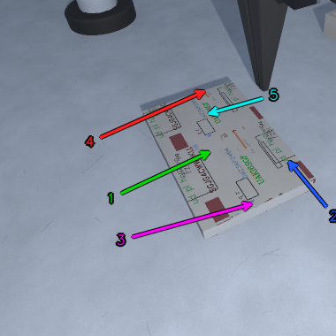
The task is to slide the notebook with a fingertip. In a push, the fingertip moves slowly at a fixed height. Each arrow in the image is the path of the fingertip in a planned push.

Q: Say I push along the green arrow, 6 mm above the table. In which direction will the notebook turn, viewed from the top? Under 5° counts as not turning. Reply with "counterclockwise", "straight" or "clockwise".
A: straight
